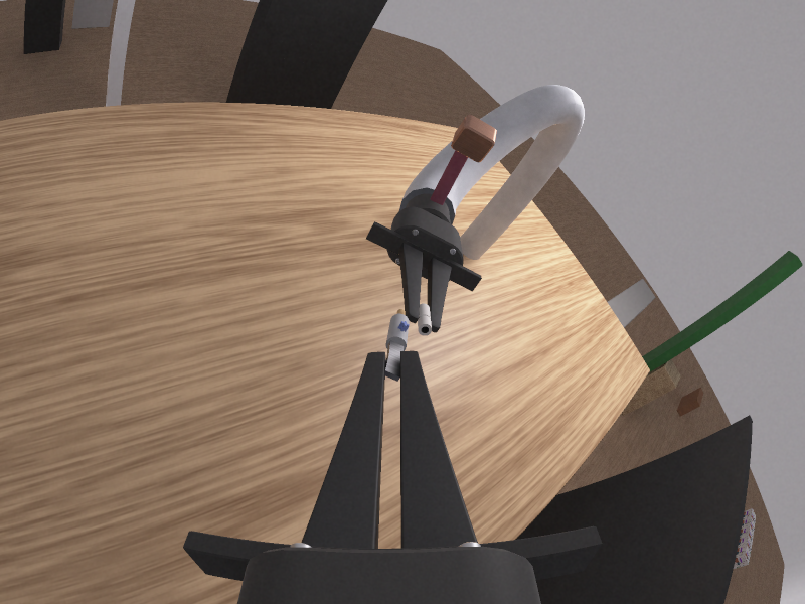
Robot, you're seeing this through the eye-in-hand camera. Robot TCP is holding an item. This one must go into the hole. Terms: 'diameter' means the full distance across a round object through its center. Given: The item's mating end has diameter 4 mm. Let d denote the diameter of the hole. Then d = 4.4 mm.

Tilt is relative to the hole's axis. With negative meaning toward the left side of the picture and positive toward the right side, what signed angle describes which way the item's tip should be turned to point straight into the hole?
-3°
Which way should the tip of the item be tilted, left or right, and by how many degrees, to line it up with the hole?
Left, 3 degrees
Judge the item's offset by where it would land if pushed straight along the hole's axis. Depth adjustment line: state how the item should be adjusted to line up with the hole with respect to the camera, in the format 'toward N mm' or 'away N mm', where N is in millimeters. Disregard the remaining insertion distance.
away 27 mm
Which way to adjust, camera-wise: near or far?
Far.
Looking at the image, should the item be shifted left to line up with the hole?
No
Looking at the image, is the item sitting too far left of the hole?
Yes
